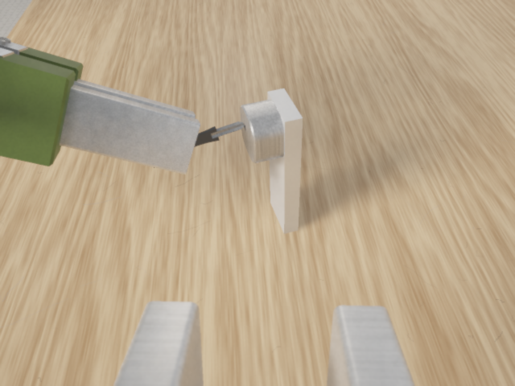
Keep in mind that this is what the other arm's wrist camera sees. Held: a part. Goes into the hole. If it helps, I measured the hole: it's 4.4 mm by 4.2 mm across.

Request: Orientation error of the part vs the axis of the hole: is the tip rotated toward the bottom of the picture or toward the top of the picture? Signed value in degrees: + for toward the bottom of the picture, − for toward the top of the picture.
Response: -6
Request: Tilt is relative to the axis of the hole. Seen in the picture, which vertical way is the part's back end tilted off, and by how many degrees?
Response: Down, 6°
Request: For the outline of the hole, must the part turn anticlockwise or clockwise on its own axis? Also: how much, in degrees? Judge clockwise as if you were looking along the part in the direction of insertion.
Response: Hard to tell from this view: somewhere between 47 degrees clockwise and 7 degrees anticlockwise. A closer look or another angle would help.
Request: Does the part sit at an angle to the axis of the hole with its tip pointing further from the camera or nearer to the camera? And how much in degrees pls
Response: Can't tell exactly from this view: probably between 20 degrees nearer and 8 degrees further. A closer look or another angle would help.
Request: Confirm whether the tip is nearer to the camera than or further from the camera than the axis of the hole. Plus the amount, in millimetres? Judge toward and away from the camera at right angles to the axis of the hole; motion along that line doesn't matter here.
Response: Can't tell exactly from this view: probably between 10.0 mm nearer and 1.0 mm further. I'd look again from closer, or from another side.
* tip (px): [243, 124]
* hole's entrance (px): [244, 127]
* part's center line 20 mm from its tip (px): [202, 138]
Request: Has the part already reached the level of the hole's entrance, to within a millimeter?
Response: yes
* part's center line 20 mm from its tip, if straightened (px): [201, 133]
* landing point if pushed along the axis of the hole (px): [244, 124]
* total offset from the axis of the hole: 2.0 mm
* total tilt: 6 degrees
